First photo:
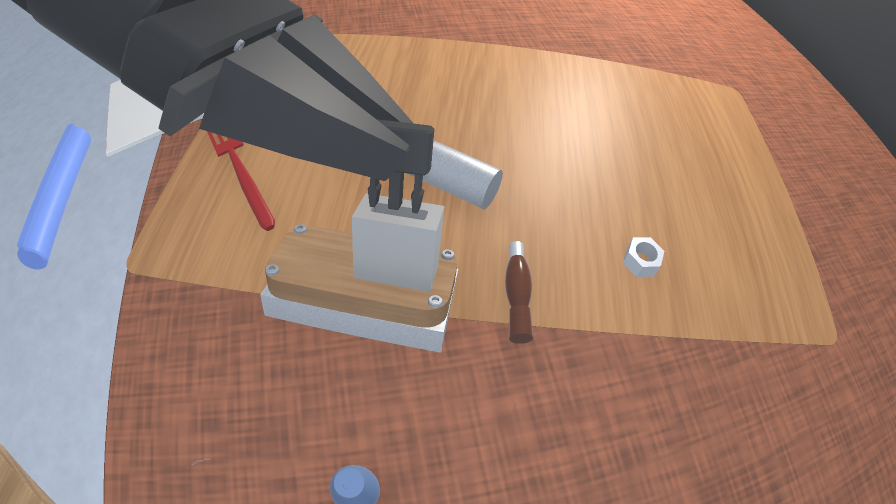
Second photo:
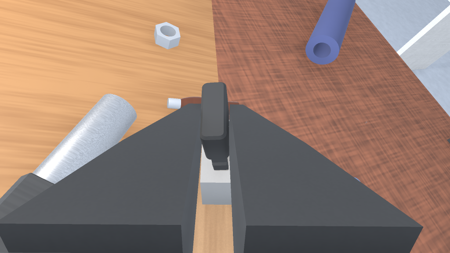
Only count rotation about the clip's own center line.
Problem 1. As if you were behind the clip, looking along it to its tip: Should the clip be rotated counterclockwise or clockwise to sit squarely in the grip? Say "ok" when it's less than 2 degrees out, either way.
ok
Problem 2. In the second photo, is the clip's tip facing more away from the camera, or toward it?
Away
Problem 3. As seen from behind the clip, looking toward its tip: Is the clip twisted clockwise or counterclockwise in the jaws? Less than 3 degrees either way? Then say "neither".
neither
